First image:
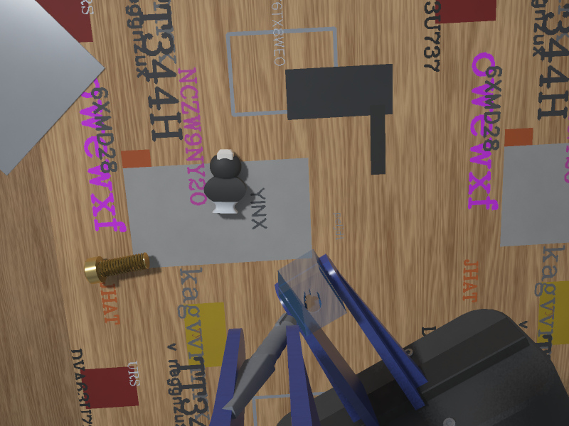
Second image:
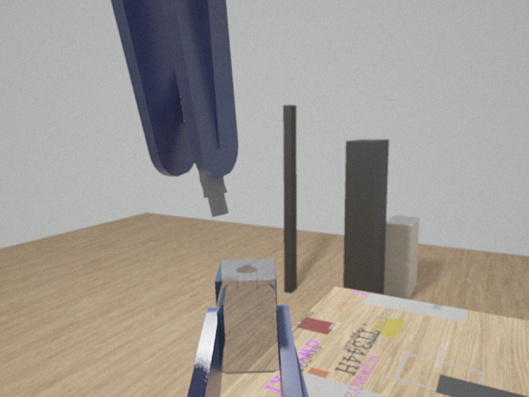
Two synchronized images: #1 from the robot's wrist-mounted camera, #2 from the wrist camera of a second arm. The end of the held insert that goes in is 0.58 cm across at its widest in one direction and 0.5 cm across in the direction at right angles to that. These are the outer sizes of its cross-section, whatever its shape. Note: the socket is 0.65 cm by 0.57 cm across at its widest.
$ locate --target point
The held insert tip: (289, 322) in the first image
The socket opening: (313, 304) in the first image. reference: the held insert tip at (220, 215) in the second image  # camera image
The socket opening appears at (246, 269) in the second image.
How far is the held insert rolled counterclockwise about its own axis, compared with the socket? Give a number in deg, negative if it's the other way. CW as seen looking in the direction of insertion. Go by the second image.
-9
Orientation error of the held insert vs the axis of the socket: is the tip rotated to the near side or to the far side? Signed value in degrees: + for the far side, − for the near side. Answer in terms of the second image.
-13
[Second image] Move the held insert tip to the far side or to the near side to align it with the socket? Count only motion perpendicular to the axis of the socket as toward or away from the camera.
near side
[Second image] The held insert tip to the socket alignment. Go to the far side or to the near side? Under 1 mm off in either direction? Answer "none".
near side
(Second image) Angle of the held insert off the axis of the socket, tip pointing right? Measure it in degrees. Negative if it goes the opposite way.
11
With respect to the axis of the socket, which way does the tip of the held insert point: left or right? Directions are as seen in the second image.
right
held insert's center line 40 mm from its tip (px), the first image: (244, 387)
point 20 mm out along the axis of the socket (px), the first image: (318, 331)
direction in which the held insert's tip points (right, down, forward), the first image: [0.28, -0.14, 0.95]
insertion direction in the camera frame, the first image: [-0.01, -0.21, 0.98]
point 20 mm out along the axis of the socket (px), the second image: (243, 200)
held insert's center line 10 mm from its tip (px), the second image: (212, 181)
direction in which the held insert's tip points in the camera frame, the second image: [0.24, 0.97, -0.05]
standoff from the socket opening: 15.0 mm
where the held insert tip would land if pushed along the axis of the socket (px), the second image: (223, 264)
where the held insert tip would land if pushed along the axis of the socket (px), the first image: (287, 303)
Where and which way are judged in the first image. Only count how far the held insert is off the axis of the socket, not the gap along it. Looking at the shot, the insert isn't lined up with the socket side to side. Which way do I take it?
Right
